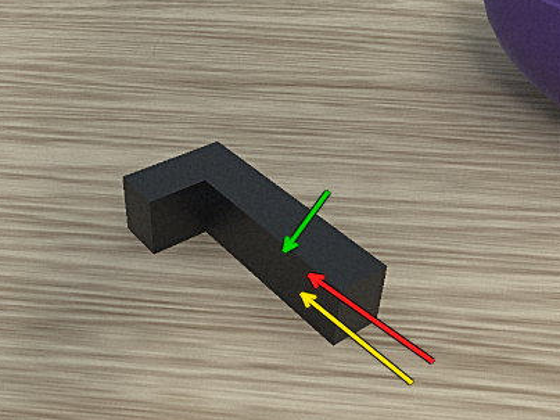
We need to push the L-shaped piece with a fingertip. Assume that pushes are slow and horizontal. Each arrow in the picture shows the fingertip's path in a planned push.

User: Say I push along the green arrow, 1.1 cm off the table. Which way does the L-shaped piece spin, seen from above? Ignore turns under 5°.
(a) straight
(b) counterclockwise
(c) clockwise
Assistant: c

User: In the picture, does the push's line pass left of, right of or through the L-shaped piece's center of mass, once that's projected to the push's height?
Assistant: Right of it

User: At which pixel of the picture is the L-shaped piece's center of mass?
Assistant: [247, 227]

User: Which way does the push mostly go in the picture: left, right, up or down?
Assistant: down

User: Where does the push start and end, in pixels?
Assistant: From [327, 192] to [285, 250]
